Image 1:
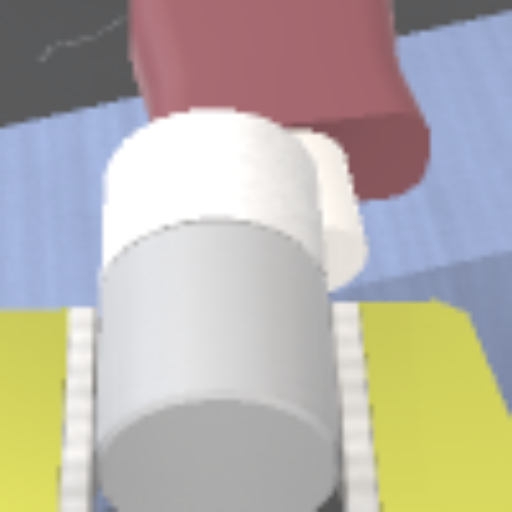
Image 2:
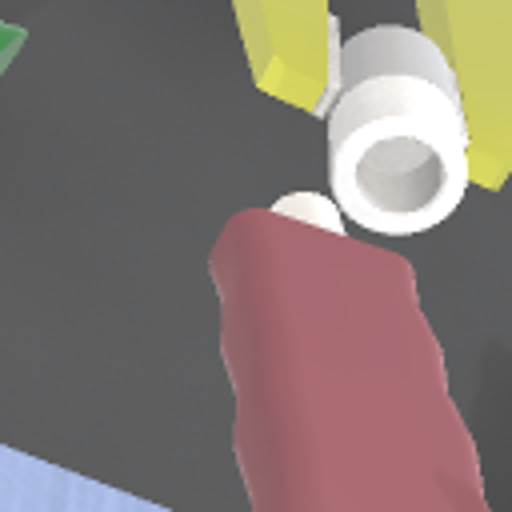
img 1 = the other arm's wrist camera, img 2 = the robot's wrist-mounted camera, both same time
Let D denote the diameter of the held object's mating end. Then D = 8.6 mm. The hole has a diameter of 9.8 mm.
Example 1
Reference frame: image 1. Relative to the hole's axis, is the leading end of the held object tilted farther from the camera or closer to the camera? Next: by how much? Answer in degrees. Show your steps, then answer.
Leading end at (311, 262)
20 mm back along its center line: (269, 68)
If it were straight, that would be at (297, 77)
The difference has a component of 11.5 px closer to the camera
At about 8.86 px/mm, that's 11.5 / 8.86 = 1.3 mm
Its rear end leans asin(1.3 / 20) = 4° that way, so its leading end points farther from the camera
=> farther, 4 degrees
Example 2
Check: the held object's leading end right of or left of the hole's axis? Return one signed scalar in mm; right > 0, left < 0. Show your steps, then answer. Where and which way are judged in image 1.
Leading end at (311, 262), hole at (211, 182)
Gap along the axis ≈ 0.7 mm
Pushed straight in, it lands at (312, 270)
Its miss has a component of 96.3 px right
Scale that way ≈ 13.83 px/mm
Offset = 96.3 / 13.83 = 7.0 mm
=> 7.0
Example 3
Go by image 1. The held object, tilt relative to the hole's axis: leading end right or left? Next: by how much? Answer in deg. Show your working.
Leading end at (311, 262)
20 mm back along its center line: (269, 68)
If it were straight, that would be at (297, 77)
The difference has a component of 28.2 px left
At about 12.12 px/mm, that's 28.2 / 12.12 = 2.3 mm
Its rear end leans asin(2.3 / 20) = 7° that way, so its leading end points right
=> right, 7 degrees
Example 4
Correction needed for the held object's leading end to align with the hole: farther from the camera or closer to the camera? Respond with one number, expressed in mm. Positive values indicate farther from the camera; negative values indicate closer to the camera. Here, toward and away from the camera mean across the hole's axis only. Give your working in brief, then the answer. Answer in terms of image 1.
Image 1: leading end at (311, 262), hole at (211, 182)
Image 2: leading end at (301, 223), hole at (398, 178)
Let g be the gap along the axis, d the offset away from image 1's camera, and s the offset to the right in image 1
s ≈ 7.0 mm
In image 1 it looks -6.1 mm out along the axis: 0.73 g - 0.69 d + 0.03 s = -6.1
In image 2 it looks 3.8 mm out along the axis: 0.52 g + 0.7 d - 0.49 s = 3.8
Solving: g = 0.7 mm, d = 9.8 mm
=> -9.8
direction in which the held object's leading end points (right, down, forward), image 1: [0.13, 0.66, -0.74]
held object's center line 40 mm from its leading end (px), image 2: (361, 464)
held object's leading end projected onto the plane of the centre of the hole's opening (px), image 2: (301, 220)
